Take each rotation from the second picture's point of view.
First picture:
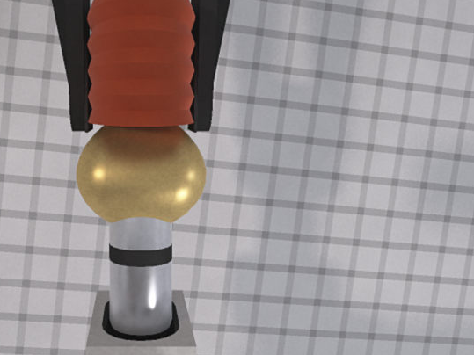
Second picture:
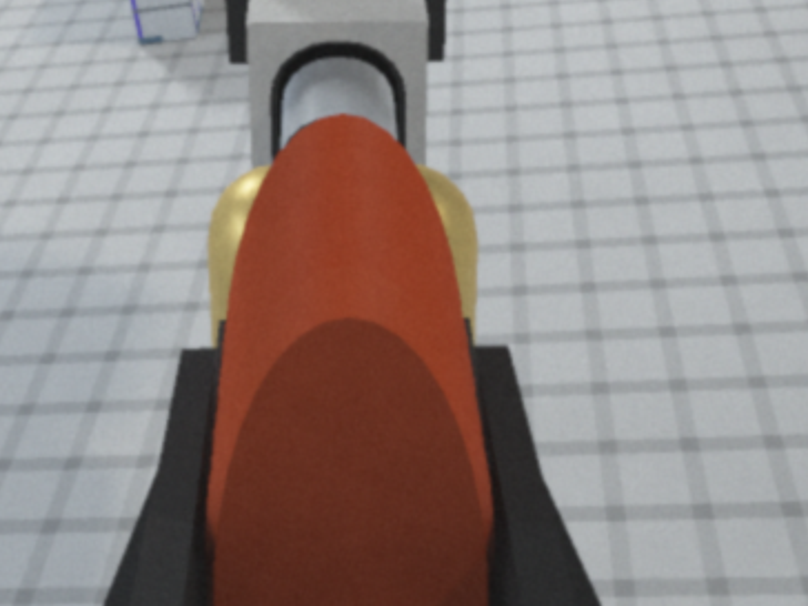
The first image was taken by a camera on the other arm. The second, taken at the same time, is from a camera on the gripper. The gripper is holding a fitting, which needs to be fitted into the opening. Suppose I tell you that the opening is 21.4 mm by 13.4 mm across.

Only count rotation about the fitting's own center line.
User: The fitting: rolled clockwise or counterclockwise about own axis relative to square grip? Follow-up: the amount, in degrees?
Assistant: 0°
